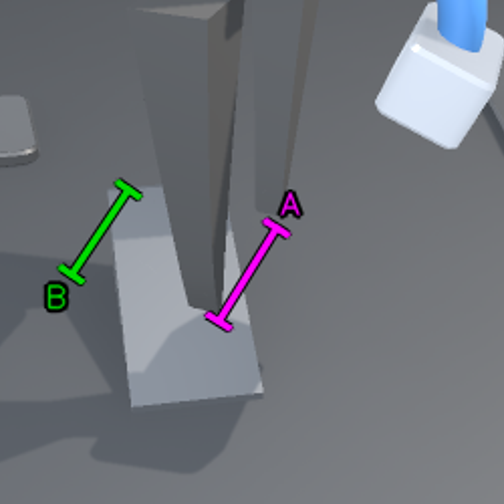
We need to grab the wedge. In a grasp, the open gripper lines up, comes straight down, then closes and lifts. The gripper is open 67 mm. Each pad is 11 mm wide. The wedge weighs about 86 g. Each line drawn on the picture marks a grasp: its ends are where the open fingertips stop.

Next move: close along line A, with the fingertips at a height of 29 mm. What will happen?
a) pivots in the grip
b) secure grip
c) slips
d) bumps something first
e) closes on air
e
